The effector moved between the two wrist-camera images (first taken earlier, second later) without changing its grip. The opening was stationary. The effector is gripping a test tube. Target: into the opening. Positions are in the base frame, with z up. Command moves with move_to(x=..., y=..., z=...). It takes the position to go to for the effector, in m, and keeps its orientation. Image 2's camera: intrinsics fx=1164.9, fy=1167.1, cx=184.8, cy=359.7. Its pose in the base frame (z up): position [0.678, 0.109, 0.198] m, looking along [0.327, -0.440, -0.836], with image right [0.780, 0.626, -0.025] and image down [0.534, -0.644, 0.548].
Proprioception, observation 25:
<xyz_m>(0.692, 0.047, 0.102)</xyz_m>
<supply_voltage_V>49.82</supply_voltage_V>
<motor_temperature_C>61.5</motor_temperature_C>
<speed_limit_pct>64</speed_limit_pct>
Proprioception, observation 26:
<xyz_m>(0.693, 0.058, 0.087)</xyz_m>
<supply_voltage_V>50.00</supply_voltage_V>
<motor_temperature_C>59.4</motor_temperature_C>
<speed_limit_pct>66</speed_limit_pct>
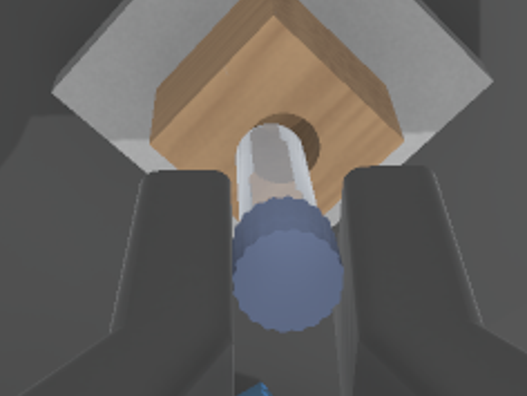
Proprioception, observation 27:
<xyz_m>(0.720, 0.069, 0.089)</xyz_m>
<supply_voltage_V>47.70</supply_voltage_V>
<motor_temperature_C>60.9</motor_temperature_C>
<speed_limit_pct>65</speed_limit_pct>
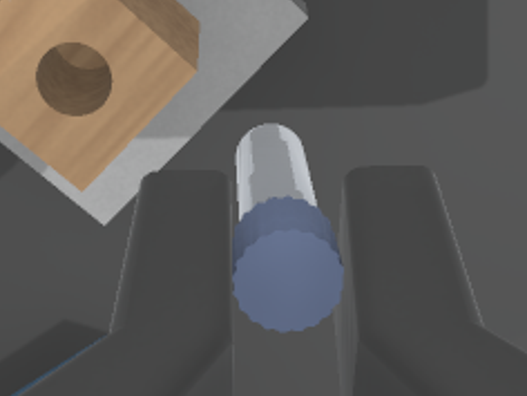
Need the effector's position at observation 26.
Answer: (0.693, 0.058, 0.087)
